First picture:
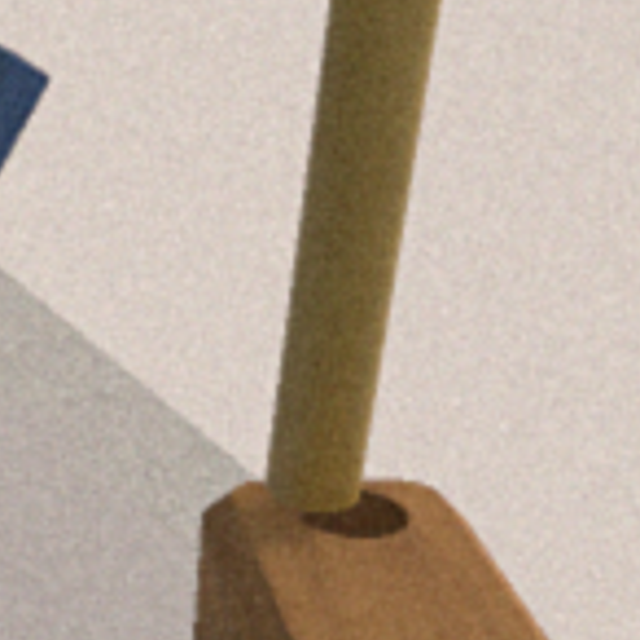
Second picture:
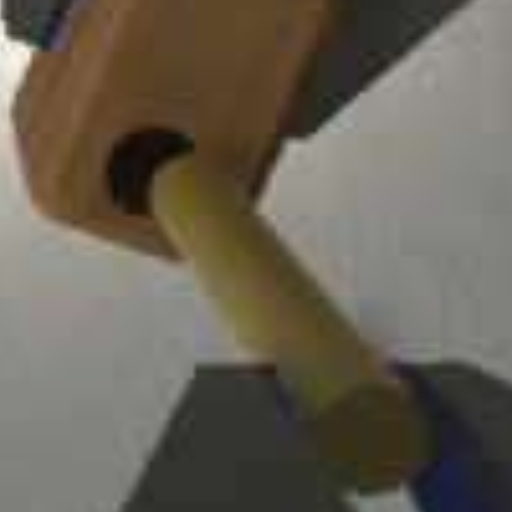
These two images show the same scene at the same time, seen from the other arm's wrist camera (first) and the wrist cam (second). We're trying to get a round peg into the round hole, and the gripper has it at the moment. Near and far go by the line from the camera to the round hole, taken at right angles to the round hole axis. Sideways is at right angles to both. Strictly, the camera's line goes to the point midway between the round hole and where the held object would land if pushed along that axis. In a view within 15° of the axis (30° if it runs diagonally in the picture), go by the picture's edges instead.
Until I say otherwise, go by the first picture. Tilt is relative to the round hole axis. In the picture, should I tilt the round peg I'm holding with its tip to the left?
No
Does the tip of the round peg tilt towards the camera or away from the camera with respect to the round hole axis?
Away
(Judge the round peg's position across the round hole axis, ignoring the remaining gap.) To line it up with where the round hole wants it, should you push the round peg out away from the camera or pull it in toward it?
Push out
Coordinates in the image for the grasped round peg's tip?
(311, 487)
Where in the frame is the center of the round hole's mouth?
(351, 512)
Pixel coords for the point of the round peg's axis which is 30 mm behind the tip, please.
(374, 73)
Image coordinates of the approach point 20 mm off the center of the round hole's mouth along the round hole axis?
(379, 239)
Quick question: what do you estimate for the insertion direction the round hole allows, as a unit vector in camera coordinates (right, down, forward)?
[-0.02, 0.94, 0.35]
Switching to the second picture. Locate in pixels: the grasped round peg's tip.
(190, 193)
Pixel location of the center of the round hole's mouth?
(153, 173)
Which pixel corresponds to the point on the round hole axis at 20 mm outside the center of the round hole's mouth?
(196, 275)
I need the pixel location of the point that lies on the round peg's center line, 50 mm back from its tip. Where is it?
(367, 434)
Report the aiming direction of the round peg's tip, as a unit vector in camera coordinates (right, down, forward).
[-0.08, -0.20, 0.98]
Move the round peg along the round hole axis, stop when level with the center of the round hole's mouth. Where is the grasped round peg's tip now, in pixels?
(186, 184)
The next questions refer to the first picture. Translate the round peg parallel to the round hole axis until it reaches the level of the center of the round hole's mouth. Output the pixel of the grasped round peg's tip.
(309, 512)
